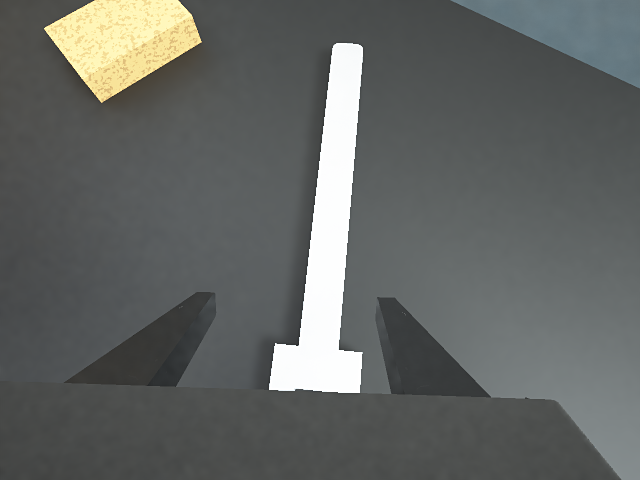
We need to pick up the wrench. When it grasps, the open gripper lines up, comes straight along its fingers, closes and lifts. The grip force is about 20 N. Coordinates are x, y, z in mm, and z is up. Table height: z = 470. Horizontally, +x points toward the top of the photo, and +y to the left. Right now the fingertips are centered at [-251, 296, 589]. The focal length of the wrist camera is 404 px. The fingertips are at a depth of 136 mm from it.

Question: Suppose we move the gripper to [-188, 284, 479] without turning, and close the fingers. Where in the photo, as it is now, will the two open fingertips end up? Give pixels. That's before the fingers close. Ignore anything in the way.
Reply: [286, 234] and [370, 236]

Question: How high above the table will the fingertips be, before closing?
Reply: 9 mm

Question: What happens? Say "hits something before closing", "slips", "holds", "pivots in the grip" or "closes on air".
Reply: holds
